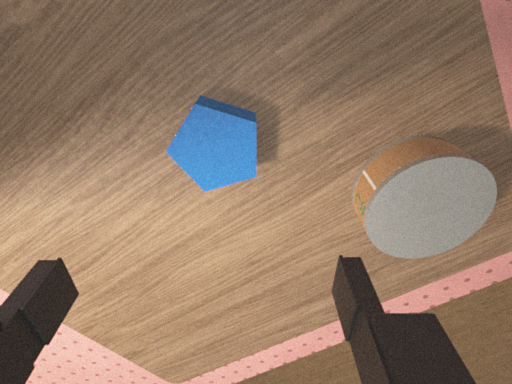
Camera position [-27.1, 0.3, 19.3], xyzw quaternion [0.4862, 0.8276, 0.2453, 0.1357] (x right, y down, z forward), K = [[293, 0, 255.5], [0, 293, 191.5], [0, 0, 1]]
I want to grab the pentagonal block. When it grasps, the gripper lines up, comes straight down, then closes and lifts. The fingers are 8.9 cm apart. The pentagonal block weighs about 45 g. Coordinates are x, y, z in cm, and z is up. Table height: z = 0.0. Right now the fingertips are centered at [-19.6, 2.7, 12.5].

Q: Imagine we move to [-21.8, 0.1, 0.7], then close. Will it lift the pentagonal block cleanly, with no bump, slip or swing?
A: No.

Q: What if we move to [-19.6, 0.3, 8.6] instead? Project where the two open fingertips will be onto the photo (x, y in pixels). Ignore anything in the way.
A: [59, 187] and [268, 185]
